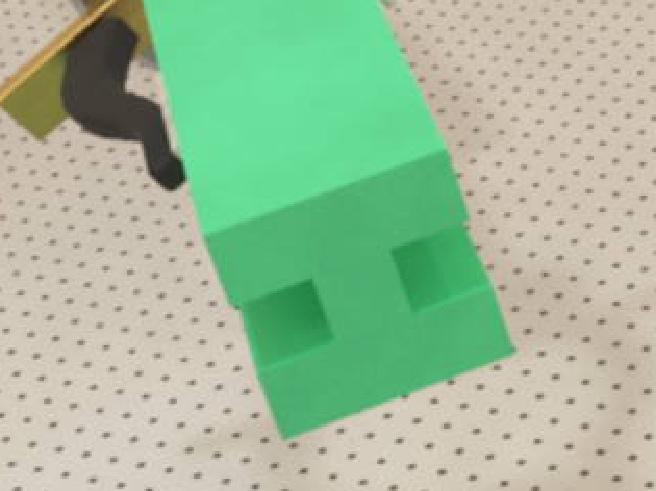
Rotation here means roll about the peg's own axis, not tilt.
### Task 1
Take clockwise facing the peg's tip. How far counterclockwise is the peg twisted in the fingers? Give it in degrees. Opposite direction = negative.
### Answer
-24
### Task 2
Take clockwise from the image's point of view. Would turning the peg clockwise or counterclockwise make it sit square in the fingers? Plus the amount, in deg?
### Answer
24° counterclockwise
